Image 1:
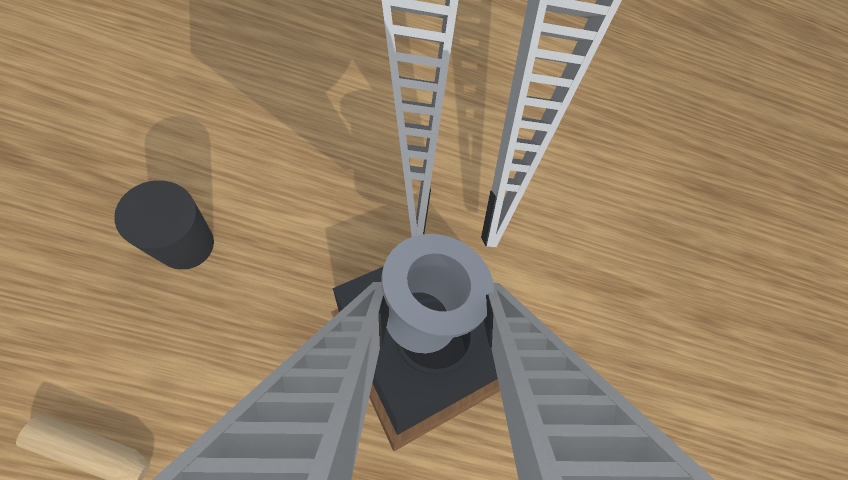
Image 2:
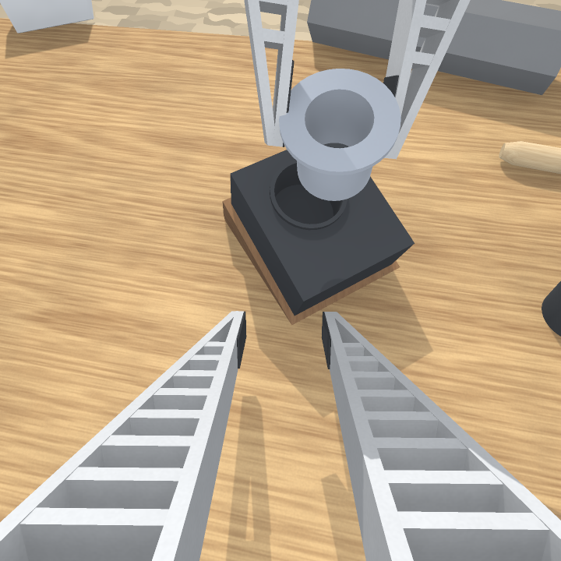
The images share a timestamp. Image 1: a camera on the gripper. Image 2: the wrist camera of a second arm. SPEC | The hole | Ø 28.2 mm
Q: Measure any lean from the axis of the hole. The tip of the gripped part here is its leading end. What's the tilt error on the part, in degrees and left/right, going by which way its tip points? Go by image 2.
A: 9° right
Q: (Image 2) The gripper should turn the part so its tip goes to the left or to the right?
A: So the tip goes to the left.
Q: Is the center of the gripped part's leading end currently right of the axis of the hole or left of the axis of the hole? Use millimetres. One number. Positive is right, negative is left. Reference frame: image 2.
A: 5.6
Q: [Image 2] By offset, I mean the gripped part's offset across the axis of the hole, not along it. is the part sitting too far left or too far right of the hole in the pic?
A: too far right
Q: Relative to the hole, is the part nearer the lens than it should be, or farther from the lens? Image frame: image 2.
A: Farther
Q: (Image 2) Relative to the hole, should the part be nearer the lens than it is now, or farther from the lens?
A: Nearer
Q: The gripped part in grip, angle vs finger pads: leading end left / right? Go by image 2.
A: right
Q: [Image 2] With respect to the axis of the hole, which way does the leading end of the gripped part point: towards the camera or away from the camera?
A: away
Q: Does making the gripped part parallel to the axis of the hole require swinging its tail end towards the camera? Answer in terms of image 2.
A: no
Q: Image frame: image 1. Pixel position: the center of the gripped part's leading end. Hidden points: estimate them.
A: (421, 317)
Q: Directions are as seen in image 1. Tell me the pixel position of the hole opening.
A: (435, 333)
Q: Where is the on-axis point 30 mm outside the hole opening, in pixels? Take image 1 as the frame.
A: (441, 300)
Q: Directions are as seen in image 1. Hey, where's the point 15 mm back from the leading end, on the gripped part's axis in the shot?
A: (430, 299)
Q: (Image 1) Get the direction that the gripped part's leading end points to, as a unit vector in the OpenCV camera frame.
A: [-0.23, 0.54, 0.81]
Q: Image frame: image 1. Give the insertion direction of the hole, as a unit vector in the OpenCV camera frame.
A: [-0.06, 0.54, 0.84]
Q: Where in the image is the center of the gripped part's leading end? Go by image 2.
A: (334, 167)
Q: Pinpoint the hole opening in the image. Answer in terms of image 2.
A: (309, 192)
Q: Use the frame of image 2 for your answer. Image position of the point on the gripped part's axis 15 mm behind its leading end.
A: (336, 142)
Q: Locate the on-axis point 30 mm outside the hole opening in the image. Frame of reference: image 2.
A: (324, 147)
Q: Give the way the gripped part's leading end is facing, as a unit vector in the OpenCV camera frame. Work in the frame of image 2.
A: [0.07, 0.27, 0.96]
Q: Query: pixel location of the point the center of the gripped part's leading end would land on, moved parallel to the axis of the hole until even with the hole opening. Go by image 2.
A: (324, 191)
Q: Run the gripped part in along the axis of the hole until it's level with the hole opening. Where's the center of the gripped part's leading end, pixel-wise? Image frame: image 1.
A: (419, 335)
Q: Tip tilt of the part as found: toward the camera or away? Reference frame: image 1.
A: As found, the tip is tilted 2° toward the camera.
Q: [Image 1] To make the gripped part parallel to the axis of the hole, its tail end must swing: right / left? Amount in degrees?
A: 9 degrees left
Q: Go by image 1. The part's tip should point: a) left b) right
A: b
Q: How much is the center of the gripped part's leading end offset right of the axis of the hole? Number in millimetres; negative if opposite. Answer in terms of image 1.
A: -6.1
